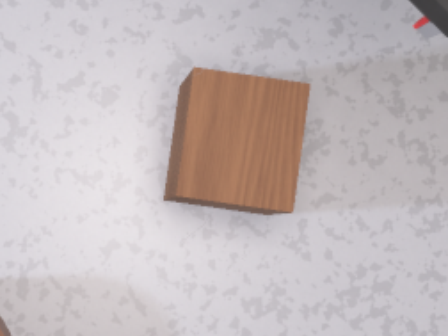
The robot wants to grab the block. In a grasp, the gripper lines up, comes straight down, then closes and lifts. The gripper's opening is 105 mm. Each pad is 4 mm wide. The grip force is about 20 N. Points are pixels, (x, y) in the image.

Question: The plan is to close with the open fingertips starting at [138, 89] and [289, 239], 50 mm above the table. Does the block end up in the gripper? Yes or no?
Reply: No
